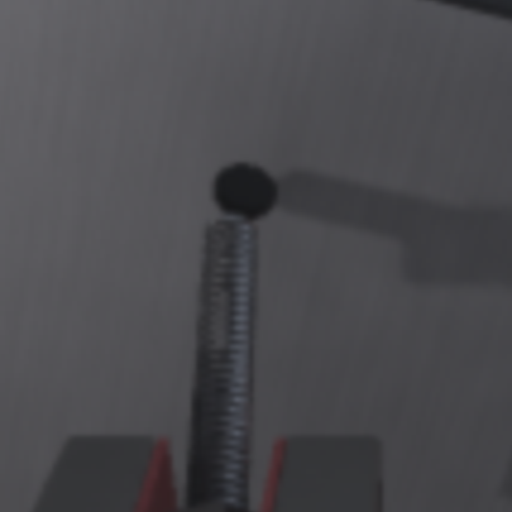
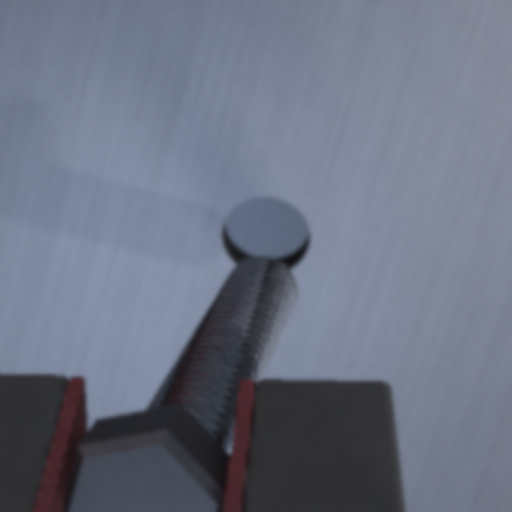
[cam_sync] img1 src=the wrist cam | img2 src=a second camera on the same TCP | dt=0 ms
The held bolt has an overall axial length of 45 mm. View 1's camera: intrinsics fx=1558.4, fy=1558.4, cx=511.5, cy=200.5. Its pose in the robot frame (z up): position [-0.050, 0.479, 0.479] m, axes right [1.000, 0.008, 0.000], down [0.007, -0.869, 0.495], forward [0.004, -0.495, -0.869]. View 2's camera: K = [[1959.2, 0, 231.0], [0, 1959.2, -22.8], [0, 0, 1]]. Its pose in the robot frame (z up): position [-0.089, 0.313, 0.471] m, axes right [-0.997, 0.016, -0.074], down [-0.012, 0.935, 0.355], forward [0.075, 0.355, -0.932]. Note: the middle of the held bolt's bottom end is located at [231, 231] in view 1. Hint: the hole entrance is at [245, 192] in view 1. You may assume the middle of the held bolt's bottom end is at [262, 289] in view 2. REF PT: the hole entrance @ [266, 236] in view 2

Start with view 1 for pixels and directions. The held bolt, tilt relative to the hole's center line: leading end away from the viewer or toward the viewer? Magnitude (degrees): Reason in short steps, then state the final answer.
If it were straight, the held bolt would be seen about 32° from end-on
It's seen about 43° from end-on
Its rear end leans 43 - 32 = 11° away from the viewer, so its leading end points toward the viewer
Final answer: toward, 11°
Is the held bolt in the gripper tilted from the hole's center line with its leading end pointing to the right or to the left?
left
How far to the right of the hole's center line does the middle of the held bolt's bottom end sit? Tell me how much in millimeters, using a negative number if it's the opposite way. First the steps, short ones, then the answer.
Leading end at [231, 231], hole at [245, 192]
Gap along the axis ≈ 8.8 mm
Pushed straight in, it lands at [243, 191]
Its miss has a component of 2.1 px to the left
Scale that way ≈ 8.93 px/mm
Offset = 2.1 / 8.93 = 0.2 mm
Final answer: -0.2
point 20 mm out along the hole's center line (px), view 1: [216, 288]
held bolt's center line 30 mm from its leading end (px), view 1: [219, 449]
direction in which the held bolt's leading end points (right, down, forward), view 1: [-0.10, -0.67, 0.73]
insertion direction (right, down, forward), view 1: [0.00, -0.50, 0.87]
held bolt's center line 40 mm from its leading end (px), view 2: [157, 485]
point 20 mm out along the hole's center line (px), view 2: [250, 364]
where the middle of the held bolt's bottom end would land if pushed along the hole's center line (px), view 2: [268, 237]
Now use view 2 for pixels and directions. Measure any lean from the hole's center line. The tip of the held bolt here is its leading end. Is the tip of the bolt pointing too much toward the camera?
No
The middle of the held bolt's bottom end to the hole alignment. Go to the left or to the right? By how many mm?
left, 0.2 mm
